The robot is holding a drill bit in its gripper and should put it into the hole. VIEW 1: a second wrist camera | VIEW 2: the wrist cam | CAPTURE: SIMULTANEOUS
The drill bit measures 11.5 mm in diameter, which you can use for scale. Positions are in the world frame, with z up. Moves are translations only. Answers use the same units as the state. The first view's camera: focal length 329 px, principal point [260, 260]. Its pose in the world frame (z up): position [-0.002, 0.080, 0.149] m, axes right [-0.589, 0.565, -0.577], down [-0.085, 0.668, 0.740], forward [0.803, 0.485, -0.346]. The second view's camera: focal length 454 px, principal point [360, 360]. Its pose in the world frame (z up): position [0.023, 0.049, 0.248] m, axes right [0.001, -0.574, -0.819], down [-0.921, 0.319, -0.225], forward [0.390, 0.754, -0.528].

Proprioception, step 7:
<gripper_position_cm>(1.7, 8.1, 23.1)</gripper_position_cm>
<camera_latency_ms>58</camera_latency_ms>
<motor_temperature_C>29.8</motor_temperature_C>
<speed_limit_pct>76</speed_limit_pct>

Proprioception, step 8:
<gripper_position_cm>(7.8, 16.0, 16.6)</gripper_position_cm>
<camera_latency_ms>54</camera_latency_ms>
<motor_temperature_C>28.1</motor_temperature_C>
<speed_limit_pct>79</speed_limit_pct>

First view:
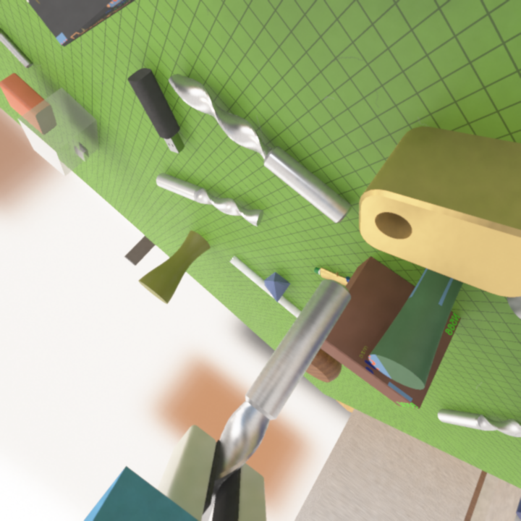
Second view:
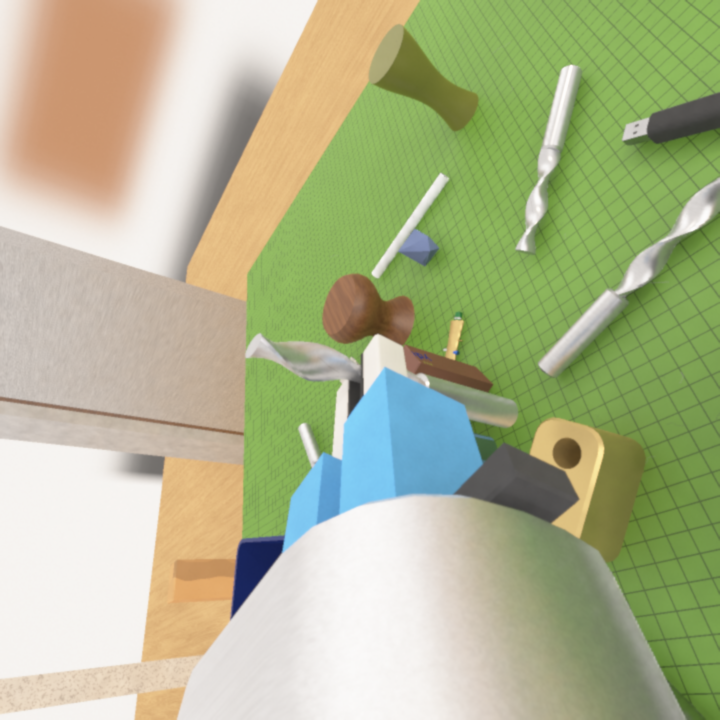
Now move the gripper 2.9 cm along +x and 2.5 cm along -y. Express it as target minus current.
(2.9, -2.5, 0.0)
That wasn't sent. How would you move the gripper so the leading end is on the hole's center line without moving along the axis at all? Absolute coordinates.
(6.4, 15.1, 16.6)
